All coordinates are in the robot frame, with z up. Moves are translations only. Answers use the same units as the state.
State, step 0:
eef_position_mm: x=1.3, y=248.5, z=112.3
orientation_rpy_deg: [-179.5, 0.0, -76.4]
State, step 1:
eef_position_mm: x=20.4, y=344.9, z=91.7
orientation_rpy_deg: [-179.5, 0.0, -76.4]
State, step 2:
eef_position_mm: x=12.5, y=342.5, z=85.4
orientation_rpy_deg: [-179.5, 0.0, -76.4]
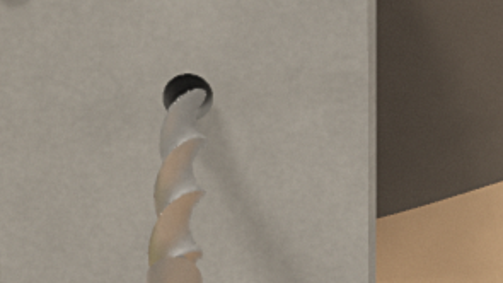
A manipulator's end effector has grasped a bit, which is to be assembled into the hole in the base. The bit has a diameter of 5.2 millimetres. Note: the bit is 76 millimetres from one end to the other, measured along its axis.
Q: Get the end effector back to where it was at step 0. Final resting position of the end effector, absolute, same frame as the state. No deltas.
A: x=1.3, y=248.5, z=112.3
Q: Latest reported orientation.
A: [-179.5, 0.0, -76.4]
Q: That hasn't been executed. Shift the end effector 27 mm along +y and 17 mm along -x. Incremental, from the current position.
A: x=-17.0, y=27.0, z=0.0
